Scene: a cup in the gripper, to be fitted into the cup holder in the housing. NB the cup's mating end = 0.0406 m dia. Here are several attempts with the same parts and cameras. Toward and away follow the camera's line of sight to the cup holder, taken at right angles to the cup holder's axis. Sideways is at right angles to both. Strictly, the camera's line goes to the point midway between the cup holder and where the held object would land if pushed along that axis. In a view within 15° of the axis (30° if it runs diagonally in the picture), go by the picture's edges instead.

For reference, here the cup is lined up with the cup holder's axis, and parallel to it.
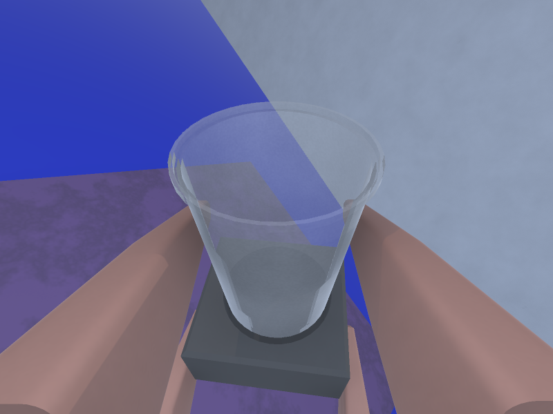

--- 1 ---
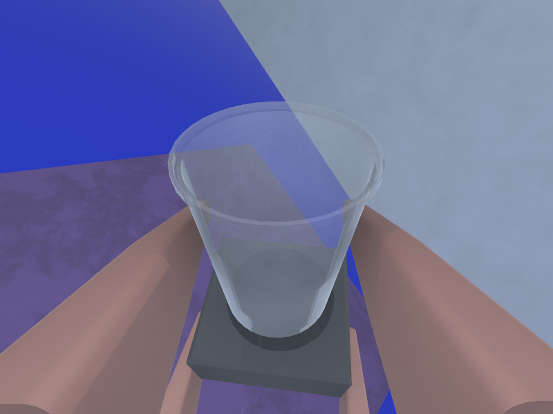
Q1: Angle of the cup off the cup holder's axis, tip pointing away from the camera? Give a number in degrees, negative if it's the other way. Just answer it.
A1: -4.9
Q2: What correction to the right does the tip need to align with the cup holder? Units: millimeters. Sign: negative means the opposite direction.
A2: 1.1
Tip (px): (277, 287)
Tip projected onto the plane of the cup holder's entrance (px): (277, 290)
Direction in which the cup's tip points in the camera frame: [0.01, 0.72, 0.70]

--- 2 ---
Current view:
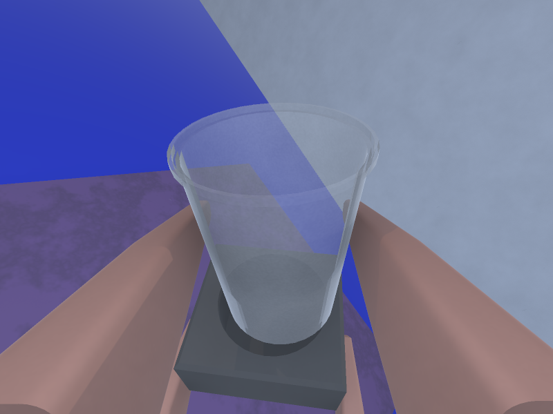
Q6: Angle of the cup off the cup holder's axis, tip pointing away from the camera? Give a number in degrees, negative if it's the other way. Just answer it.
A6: -6.2
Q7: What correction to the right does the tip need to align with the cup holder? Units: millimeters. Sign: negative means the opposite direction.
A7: -3.2
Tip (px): (280, 294)
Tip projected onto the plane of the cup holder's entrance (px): (280, 298)
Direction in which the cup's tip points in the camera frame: [0.04, 0.79, 0.62]

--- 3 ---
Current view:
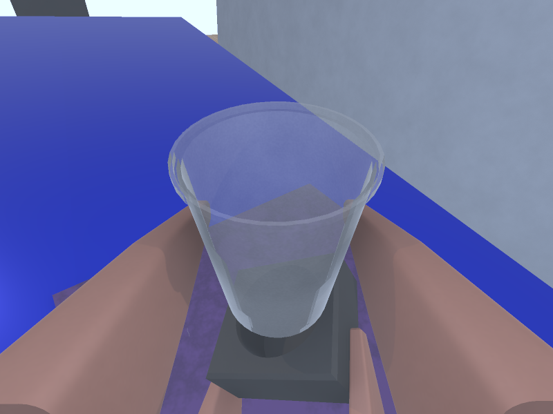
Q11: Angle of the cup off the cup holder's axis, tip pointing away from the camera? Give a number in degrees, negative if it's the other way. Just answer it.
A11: 20.8
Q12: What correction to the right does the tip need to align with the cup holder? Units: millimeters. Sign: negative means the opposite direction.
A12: -5.3
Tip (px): (277, 287)
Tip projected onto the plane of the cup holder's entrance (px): (293, 306)
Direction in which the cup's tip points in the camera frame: [0.01, 0.72, 0.70]

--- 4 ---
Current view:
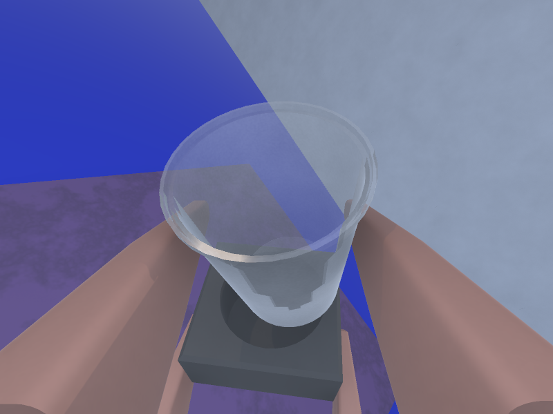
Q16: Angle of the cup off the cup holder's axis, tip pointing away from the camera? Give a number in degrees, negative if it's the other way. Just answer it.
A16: 8.6
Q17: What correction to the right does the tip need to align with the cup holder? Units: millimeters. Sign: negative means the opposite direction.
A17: -6.9
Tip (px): (289, 277)
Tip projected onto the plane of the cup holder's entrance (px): (289, 282)
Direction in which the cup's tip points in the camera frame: [0.12, 0.60, 0.79]

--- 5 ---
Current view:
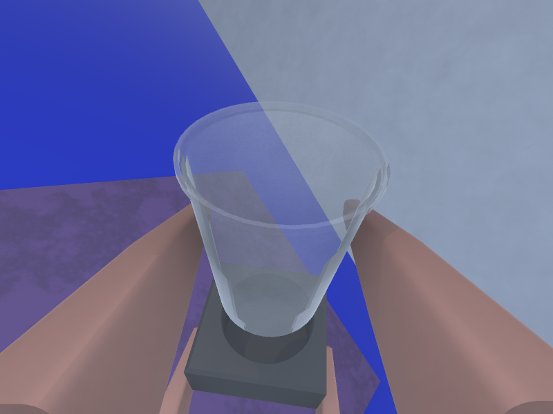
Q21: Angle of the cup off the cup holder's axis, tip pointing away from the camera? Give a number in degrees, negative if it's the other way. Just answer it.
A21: 0.0
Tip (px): (270, 286)
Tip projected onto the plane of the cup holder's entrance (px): (267, 315)
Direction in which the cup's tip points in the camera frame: [-0.06, 0.71, 0.70]

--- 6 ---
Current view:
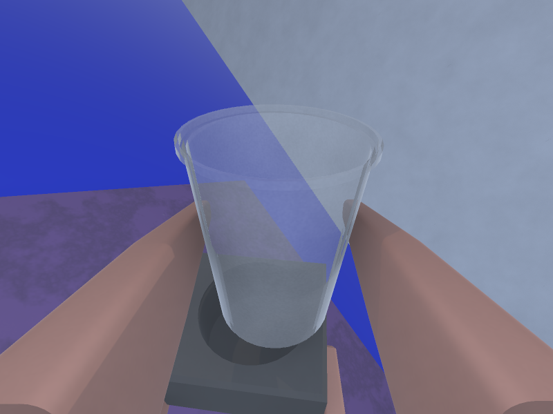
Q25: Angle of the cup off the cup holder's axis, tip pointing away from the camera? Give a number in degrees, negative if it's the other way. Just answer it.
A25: -5.9
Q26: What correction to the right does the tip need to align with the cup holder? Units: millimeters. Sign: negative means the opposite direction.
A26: -7.8
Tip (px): (274, 298)
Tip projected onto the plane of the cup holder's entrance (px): (274, 304)
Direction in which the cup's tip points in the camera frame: [-0.02, 0.83, 0.56]

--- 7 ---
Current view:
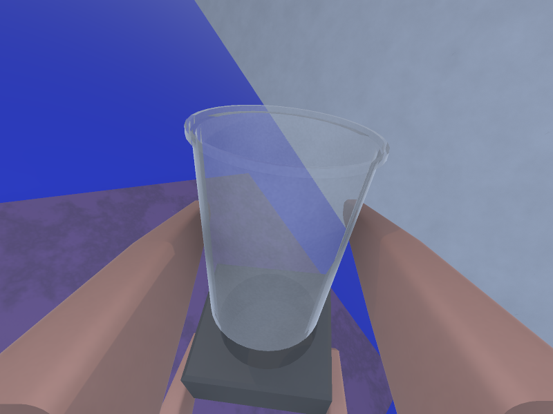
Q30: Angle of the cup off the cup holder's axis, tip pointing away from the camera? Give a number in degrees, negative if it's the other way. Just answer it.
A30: -13.1
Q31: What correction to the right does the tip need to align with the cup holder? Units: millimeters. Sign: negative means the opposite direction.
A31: 0.8
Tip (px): (265, 301)
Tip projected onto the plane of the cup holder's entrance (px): (267, 328)
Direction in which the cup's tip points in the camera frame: [-0.11, 0.86, 0.51]
